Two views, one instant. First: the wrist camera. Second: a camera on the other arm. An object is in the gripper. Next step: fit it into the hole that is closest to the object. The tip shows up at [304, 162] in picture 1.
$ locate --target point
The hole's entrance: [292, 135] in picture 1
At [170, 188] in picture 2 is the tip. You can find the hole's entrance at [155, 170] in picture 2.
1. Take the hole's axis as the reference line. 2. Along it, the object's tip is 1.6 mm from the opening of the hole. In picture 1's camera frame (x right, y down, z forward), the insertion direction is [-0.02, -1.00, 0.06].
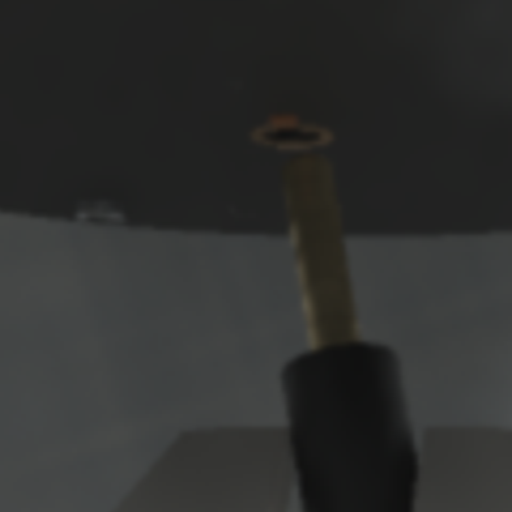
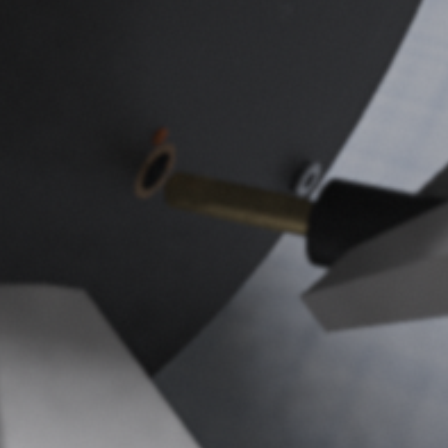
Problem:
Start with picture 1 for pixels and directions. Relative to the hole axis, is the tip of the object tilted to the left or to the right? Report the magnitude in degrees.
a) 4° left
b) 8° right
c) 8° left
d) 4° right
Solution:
c
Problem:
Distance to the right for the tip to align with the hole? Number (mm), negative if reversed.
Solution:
-1.0
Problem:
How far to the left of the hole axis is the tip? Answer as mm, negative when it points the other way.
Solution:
-1.0
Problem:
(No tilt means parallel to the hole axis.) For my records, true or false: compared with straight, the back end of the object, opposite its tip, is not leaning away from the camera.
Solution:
True
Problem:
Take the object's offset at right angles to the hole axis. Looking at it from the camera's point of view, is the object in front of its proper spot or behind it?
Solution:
behind
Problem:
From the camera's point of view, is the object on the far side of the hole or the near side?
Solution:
The far side
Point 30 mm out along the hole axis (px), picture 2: [394, 316]
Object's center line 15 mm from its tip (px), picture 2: [298, 216]
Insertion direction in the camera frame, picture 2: [-0.69, -0.53, 0.49]
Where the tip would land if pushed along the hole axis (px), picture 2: [158, 181]
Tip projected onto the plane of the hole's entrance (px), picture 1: [304, 142]
